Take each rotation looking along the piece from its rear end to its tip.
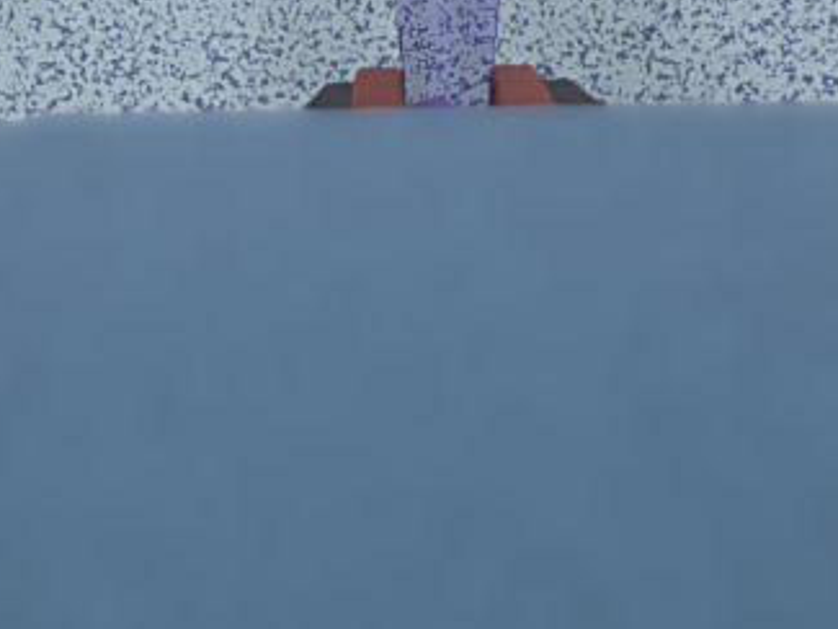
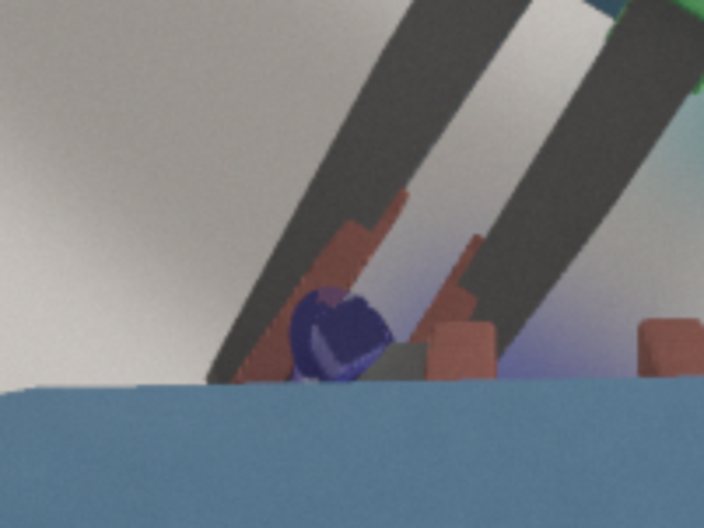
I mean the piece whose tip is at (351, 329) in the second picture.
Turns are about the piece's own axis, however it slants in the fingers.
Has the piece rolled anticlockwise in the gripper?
yes
